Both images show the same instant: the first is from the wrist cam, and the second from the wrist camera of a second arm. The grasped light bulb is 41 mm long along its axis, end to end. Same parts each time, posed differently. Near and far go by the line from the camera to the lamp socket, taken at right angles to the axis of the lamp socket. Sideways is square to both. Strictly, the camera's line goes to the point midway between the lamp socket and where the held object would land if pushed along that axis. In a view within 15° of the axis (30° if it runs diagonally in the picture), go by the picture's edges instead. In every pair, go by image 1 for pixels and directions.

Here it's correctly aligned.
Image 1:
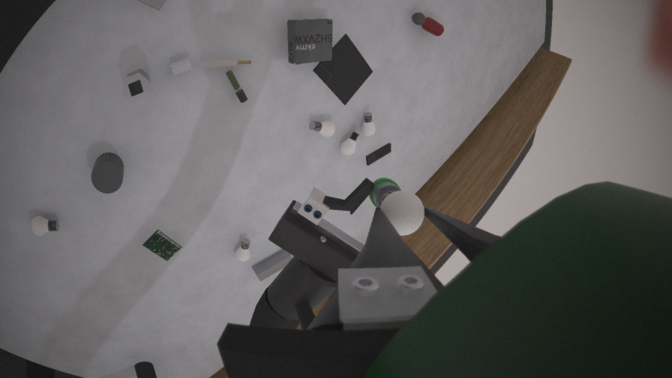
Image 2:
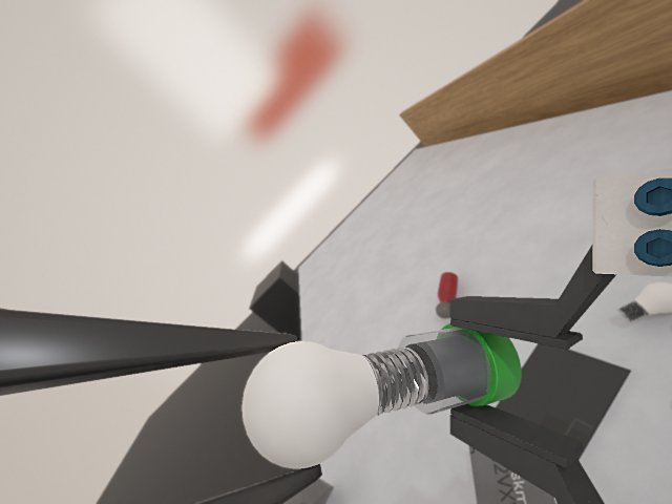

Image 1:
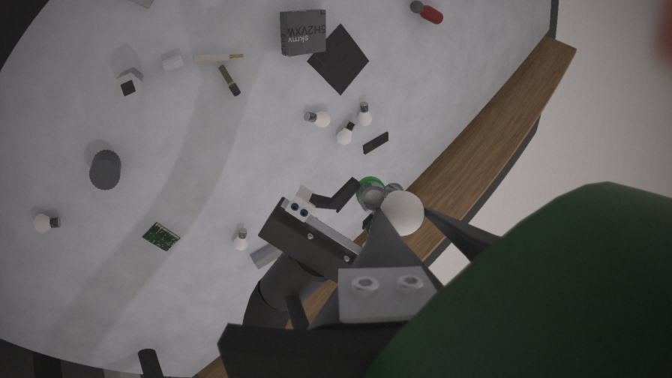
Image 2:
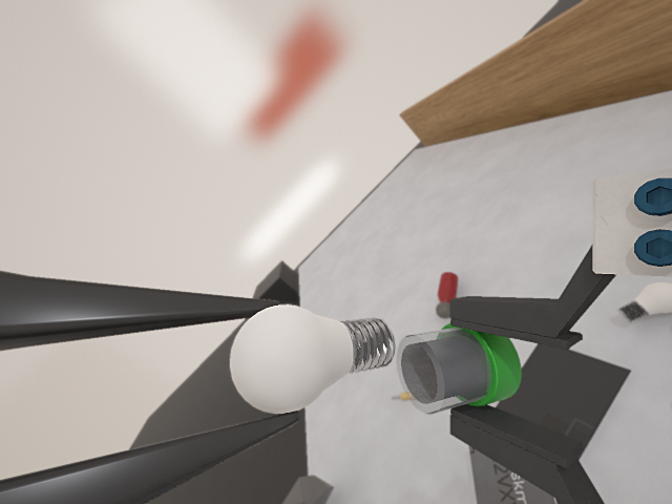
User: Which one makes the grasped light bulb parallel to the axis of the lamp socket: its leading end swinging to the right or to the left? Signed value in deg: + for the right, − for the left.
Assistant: -6
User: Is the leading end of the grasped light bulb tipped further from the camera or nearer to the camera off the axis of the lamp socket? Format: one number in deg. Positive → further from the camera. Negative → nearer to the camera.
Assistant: -6
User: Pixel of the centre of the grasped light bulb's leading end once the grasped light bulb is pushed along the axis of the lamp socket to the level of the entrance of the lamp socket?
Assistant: [392, 190]
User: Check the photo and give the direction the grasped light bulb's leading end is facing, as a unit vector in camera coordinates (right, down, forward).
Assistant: [0.03, -0.38, 0.92]
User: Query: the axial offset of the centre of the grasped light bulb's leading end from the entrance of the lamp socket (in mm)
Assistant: 3.7

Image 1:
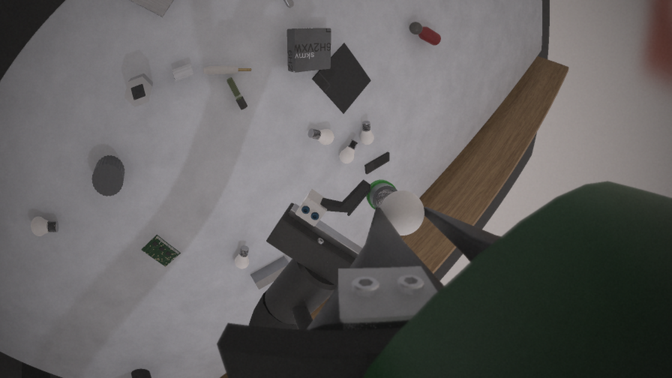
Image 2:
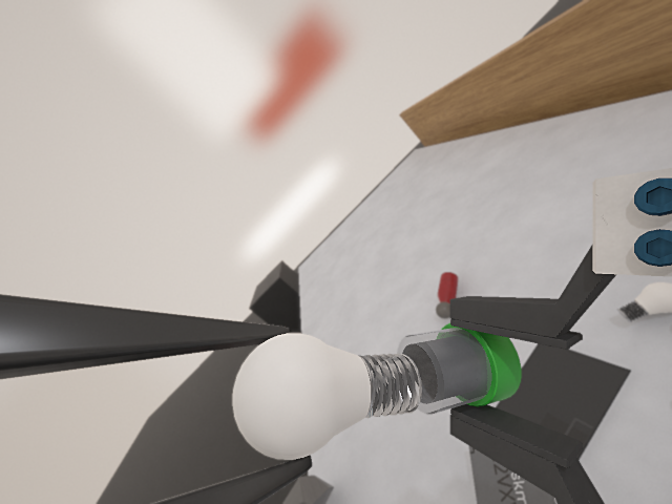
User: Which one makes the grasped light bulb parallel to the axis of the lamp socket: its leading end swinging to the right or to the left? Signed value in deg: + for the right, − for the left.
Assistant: +6
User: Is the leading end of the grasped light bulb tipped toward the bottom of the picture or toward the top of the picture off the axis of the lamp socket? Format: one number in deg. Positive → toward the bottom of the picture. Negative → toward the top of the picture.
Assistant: -3
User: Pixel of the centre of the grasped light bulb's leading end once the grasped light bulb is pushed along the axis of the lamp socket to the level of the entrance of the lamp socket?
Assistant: [385, 199]
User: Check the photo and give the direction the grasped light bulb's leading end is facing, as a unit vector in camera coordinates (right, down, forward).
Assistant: [-0.12, -0.20, 0.97]
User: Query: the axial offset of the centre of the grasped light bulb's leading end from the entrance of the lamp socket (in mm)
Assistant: 3.8

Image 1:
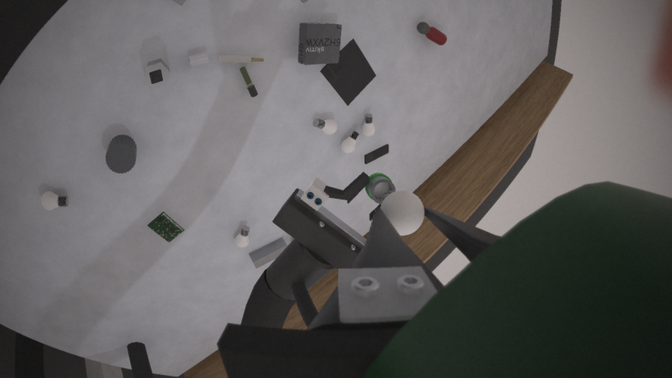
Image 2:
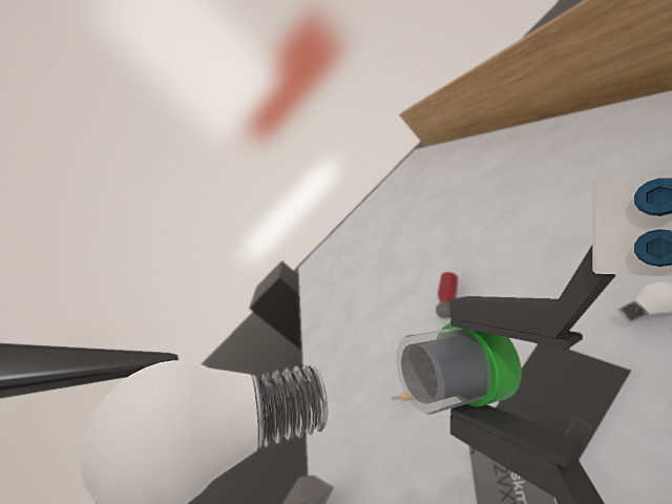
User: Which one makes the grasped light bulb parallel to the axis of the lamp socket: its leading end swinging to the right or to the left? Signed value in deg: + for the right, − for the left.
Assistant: 0
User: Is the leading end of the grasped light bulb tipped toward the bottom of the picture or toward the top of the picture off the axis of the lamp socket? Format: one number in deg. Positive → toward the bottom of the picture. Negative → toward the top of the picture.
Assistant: 0
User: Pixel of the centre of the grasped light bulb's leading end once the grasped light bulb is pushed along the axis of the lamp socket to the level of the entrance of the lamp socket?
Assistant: [383, 191]
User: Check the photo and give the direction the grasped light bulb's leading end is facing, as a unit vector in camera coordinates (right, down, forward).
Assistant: [-0.01, -0.19, 0.98]
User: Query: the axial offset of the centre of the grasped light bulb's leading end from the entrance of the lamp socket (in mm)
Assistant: 27.4

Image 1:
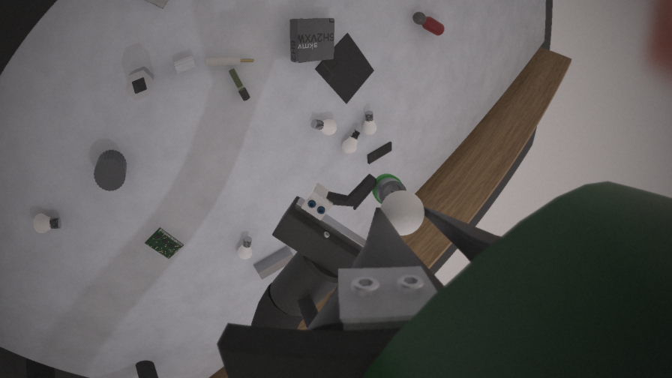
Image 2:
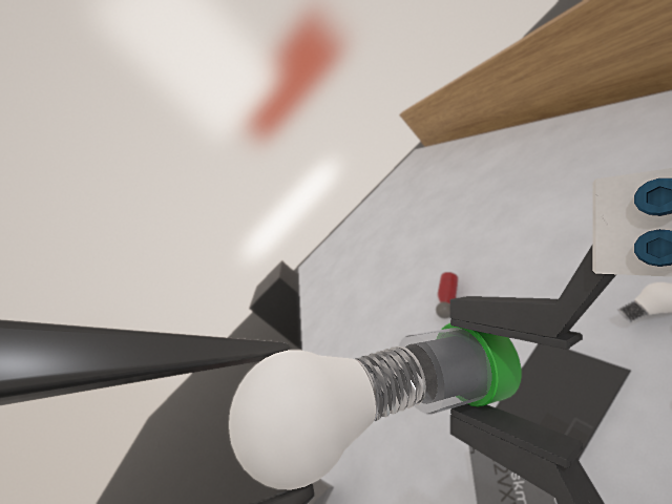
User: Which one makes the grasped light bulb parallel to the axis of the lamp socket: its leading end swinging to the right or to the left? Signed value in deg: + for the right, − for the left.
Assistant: -5
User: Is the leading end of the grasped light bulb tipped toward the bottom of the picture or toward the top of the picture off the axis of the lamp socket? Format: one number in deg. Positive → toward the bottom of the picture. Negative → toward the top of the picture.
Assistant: 0
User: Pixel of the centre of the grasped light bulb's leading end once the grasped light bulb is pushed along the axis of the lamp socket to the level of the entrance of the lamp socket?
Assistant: [393, 198]
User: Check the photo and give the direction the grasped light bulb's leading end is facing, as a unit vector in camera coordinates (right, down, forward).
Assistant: [0.07, -0.19, 0.98]
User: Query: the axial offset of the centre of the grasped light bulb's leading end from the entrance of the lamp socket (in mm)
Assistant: 4.7
